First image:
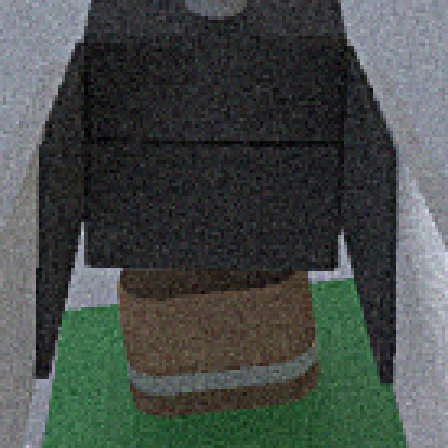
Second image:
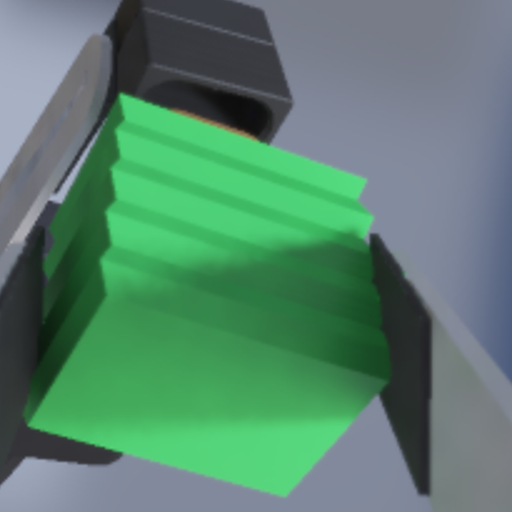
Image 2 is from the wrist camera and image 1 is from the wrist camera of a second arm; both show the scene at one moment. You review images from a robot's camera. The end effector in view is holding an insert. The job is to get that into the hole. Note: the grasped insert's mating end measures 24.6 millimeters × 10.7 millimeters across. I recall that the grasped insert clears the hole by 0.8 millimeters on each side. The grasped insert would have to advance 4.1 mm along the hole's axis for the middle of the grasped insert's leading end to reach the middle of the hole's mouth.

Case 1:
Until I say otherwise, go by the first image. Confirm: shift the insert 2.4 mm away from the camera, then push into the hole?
No. Tilt the insert's back end 8 deg left and 3 deg away from the camera, pivoting on its tip. Then make that move, and guide it straight in.
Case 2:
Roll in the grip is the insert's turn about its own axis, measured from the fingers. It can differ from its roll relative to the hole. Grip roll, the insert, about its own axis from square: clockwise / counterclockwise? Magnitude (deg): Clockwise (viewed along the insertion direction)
23 deg clockwise
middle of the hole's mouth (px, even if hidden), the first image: [211, 226]
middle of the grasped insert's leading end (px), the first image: [210, 267]
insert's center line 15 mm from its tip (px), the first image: [224, 373]
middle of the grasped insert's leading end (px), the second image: [203, 140]
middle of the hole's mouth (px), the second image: [205, 116]
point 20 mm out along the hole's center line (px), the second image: [222, 195]
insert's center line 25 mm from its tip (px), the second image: [203, 245]
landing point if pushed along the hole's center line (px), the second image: [200, 125]
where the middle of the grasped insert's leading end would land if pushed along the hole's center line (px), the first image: [210, 238]
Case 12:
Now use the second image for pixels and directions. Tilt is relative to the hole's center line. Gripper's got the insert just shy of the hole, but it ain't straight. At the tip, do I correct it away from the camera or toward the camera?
Toward
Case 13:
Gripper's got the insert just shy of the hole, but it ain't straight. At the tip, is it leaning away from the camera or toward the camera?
Away
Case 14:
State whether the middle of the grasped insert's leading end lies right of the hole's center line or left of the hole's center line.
left
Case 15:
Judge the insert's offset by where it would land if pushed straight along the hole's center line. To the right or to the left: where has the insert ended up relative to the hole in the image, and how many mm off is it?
To the left, 1.3 mm
